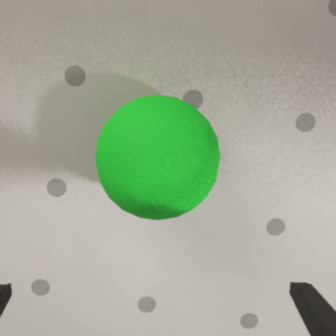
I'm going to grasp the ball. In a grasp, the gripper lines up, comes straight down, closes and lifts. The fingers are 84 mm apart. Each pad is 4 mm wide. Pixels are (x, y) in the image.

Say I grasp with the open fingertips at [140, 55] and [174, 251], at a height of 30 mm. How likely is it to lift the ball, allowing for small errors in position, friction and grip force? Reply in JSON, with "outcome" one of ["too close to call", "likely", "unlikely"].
{"outcome": "likely"}
